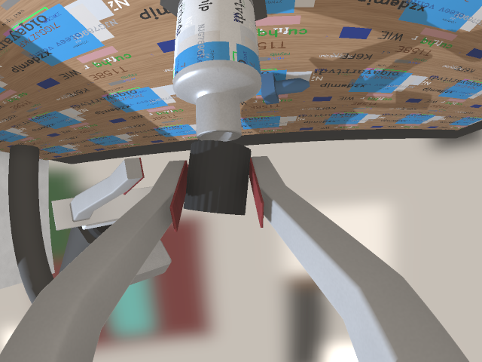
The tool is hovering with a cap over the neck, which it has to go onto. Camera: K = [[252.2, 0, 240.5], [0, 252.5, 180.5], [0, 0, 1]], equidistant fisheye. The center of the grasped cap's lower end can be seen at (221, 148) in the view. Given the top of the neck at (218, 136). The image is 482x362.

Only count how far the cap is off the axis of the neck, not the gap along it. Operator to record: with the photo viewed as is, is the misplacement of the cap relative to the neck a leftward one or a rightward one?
Rightward
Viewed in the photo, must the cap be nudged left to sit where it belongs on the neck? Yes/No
Yes
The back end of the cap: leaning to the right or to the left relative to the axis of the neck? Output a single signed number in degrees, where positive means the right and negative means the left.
-8.9
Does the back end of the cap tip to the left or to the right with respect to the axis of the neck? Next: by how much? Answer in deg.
8.9 degrees left
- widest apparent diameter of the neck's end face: 44 px
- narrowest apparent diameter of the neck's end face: 11 px
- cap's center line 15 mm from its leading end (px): (217, 182)
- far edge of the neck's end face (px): (219, 141)
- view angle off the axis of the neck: 75.3 degrees
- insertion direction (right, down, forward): [-0.05, -1.00, 0.08]
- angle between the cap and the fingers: 57.9 degrees
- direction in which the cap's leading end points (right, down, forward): [0.10, -0.99, 0.10]
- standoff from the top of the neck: 7 mm
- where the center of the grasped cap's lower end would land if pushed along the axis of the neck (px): (220, 134)
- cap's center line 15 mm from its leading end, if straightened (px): (222, 182)
